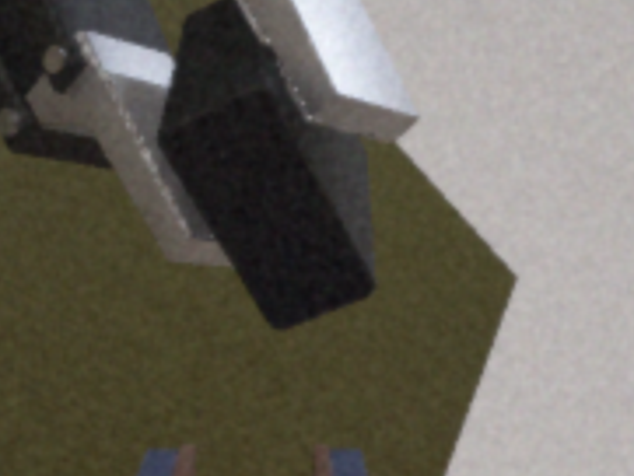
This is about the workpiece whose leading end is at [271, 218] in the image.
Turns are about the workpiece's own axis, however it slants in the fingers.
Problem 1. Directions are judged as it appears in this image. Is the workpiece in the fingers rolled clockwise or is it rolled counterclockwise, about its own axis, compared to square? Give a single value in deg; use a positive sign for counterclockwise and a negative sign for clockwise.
-22
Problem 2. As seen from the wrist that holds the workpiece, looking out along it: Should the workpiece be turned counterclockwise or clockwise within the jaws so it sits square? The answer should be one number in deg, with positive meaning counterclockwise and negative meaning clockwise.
-22
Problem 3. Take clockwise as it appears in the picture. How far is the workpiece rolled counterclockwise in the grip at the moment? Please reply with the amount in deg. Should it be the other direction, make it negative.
-22
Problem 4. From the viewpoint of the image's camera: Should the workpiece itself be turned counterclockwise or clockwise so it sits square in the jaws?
Counterclockwise
